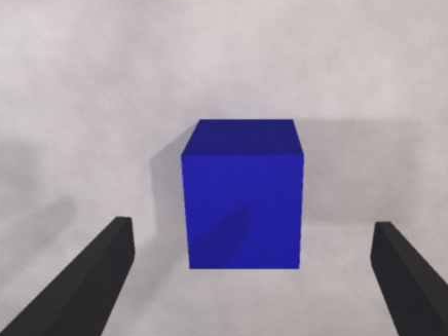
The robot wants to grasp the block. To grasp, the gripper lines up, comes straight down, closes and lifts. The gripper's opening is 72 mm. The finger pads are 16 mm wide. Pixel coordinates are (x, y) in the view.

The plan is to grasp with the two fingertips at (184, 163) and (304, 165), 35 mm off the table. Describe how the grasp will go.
It's held firmly, and lifts cleanly.
